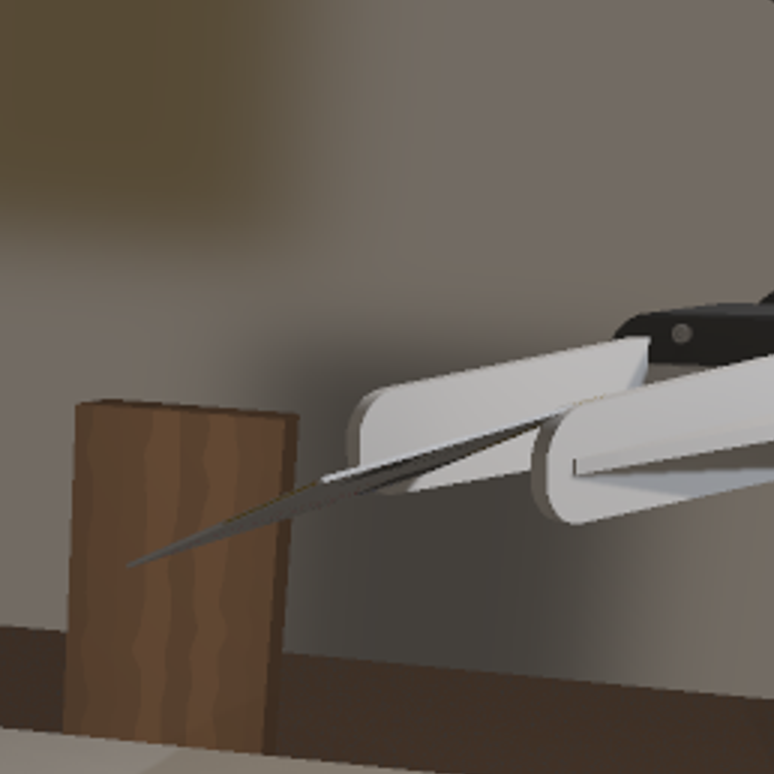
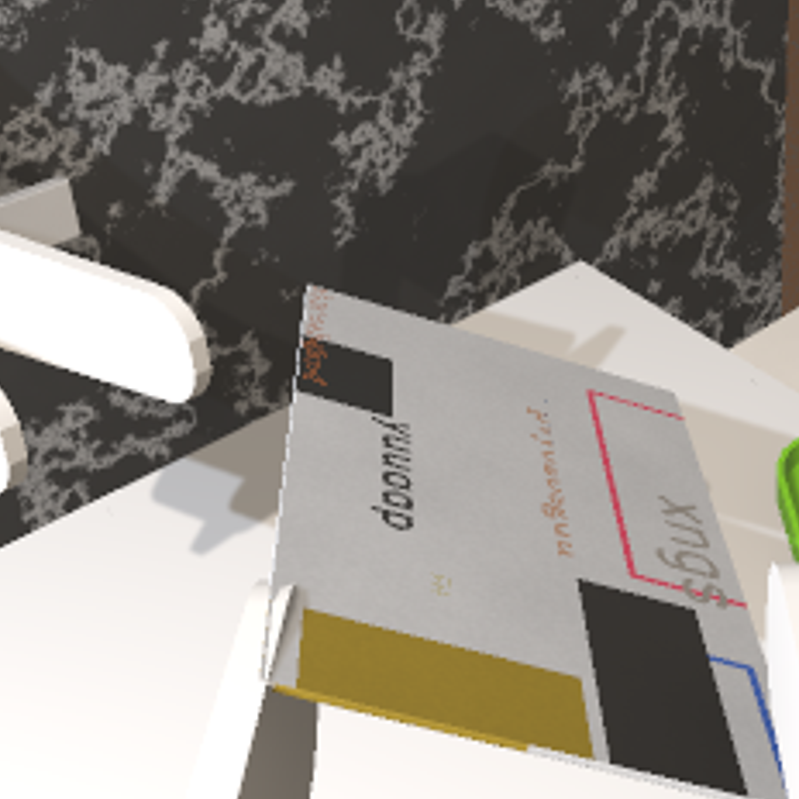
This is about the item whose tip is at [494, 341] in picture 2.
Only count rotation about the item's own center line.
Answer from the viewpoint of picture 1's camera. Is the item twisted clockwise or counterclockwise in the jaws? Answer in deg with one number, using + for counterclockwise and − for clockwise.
+22.6
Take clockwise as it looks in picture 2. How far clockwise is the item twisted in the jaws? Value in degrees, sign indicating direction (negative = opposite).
+22.6
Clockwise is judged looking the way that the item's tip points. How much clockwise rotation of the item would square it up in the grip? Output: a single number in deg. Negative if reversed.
-22.6
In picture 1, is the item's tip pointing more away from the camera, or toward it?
Toward
